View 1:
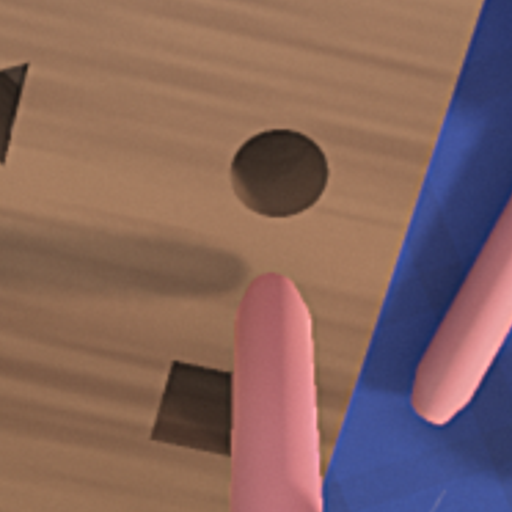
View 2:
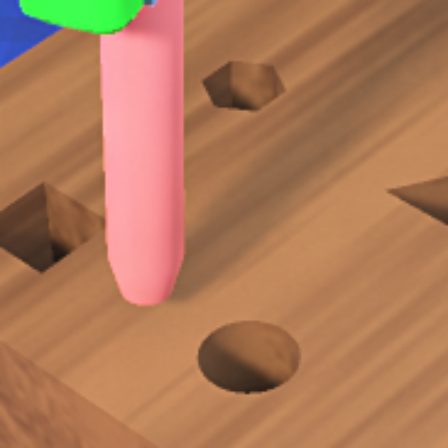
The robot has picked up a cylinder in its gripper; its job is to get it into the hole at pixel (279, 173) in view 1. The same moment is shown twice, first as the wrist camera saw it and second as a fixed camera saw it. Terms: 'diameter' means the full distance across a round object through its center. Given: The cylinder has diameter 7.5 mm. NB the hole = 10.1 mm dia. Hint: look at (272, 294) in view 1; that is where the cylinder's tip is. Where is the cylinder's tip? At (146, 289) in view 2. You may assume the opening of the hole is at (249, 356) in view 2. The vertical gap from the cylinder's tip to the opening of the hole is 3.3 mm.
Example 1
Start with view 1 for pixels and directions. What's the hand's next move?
Swing the cylinder's back end 5 degrees right, pivoting on its leading end. Shift the cylinder 2.8 mm right and 11.5 mm toward the camera. Then guide it straight in.
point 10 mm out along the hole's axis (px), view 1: (289, 227)
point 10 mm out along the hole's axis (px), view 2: (247, 280)
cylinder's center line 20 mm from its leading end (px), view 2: (143, 117)
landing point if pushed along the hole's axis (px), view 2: (148, 313)
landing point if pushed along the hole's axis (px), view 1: (269, 275)
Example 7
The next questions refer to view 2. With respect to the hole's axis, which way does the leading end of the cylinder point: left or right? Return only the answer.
left
